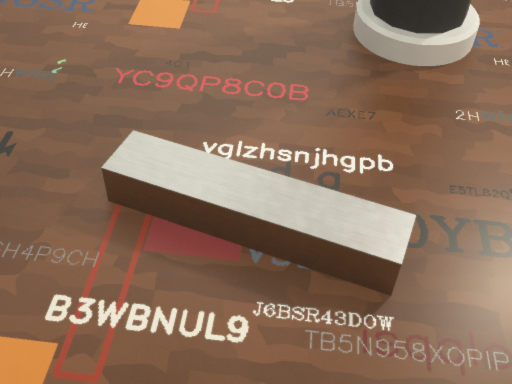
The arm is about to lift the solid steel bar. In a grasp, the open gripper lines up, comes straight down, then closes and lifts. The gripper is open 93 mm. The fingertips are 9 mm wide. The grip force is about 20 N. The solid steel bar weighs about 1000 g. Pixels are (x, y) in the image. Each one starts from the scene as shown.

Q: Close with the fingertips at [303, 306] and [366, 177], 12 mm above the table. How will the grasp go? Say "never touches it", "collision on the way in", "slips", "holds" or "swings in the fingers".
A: swings in the fingers

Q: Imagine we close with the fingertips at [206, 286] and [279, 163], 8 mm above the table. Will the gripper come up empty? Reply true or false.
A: false

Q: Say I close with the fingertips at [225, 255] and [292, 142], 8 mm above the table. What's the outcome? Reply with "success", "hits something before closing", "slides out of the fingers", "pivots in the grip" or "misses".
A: success

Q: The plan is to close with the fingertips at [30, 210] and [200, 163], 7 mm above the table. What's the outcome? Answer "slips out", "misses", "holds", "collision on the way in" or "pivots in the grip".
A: slips out

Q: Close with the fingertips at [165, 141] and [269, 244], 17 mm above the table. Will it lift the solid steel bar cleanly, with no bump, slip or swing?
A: No.

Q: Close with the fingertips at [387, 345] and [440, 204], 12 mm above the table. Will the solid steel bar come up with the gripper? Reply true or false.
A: false

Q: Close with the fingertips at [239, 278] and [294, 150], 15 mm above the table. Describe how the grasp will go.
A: It's held firmly, and lifts cleanly.

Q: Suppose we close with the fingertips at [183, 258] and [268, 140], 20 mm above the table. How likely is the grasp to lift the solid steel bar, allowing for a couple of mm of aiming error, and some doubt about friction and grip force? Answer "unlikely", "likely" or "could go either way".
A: could go either way

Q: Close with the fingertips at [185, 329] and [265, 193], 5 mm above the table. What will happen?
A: It's held firmly, and lifts cleanly.
